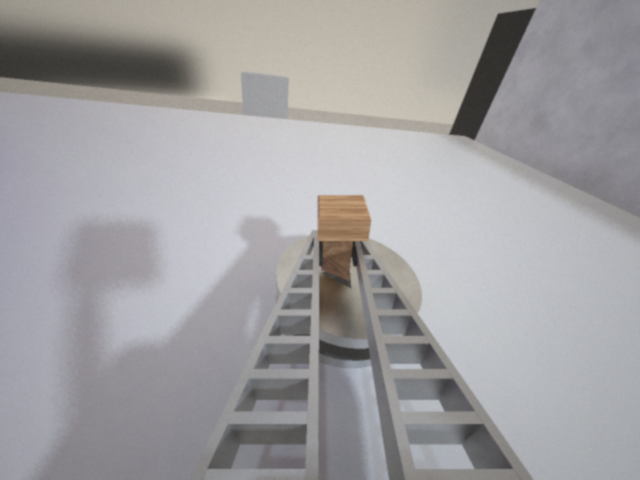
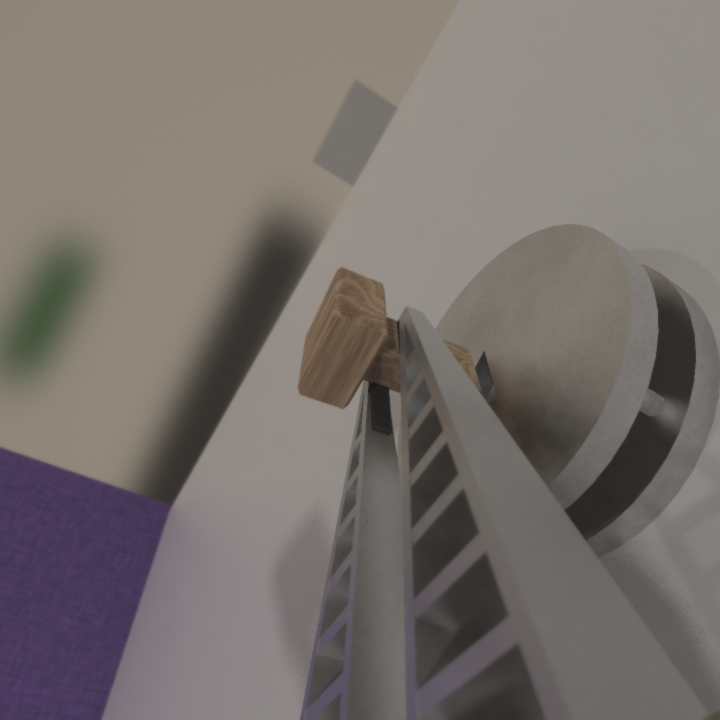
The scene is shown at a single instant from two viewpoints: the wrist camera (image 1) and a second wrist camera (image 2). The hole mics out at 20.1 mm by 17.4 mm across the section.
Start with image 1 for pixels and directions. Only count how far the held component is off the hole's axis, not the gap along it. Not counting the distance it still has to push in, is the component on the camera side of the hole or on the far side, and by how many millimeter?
On the far side, 1.5 mm.
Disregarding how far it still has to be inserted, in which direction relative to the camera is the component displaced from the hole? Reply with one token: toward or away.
away
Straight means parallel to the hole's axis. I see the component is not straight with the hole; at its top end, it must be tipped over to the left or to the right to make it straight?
It must be tipped to the right.
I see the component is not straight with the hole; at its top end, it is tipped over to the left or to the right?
It is tipped to the left.
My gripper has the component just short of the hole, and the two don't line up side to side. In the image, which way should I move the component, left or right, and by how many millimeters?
Right, 2.0 mm
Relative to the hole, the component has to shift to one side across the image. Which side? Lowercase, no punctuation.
right
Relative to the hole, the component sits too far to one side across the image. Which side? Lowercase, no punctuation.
left
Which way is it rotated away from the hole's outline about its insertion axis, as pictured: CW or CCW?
CCW
